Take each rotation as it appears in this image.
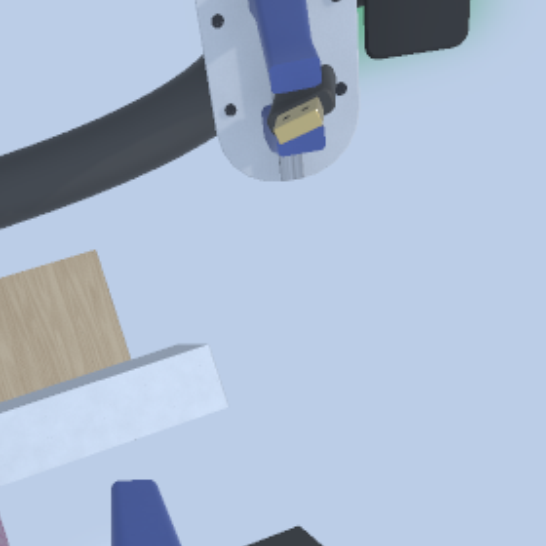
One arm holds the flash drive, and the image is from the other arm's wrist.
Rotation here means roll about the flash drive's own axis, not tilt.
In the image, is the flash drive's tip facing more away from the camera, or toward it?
Toward

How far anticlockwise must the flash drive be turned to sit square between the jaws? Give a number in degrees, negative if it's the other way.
-18.3
